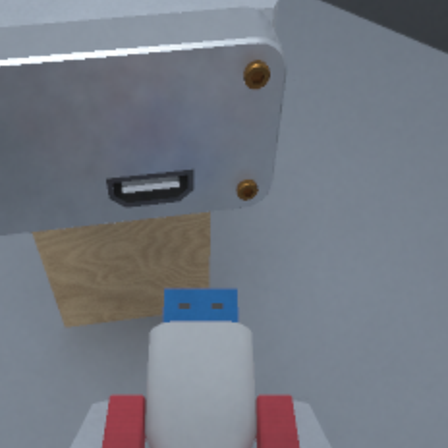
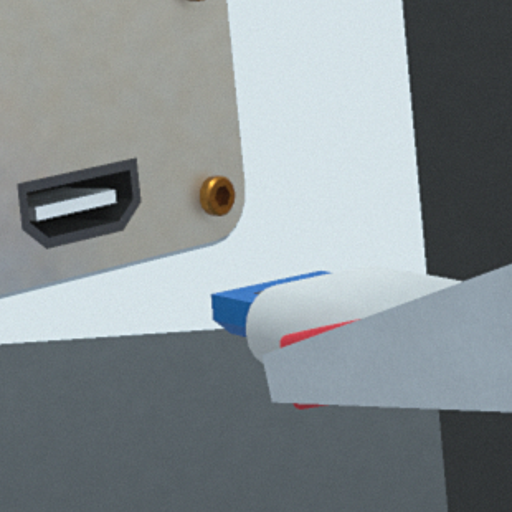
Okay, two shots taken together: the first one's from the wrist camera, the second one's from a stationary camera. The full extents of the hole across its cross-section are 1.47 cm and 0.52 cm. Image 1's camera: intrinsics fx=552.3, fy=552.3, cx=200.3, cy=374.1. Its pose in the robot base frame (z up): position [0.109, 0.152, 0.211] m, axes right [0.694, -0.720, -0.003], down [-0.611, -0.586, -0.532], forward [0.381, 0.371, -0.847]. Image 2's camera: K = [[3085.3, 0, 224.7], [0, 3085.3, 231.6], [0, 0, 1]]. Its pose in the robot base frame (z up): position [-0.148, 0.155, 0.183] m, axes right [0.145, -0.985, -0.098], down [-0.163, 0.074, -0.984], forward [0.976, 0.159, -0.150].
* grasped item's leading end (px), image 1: (200, 295)
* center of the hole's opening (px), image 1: (151, 189)
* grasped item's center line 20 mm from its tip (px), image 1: (200, 384)
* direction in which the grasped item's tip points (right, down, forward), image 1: [0.00, -0.87, 0.50]
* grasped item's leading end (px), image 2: (266, 303)
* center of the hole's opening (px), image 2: (81, 205)
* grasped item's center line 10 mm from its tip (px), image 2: (326, 315)
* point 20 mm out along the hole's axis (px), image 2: (214, 211)
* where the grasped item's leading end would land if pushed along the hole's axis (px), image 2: (138, 293)
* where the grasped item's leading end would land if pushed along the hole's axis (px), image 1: (186, 226)
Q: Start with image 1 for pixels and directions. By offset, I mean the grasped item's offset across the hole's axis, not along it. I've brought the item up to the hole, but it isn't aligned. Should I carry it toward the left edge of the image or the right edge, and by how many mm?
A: The left edge, 5.6 mm
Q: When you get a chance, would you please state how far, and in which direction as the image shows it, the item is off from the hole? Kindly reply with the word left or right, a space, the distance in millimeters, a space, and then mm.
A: right 5.6 mm
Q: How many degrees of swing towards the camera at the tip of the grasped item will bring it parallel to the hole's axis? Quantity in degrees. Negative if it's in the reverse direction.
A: -1
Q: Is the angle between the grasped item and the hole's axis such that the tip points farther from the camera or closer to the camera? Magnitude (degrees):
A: 1° closer
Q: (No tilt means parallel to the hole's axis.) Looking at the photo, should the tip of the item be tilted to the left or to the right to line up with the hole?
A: To the left.
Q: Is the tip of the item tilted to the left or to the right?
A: The tip is tilted to the right.
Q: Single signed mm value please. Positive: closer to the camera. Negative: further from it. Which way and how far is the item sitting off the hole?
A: -11.3
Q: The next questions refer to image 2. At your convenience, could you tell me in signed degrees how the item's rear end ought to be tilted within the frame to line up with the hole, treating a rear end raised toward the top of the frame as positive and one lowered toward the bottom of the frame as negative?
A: +4°
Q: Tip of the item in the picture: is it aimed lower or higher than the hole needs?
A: higher
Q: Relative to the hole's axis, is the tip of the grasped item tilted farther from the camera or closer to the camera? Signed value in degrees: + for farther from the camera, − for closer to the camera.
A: 8
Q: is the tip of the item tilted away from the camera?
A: yes
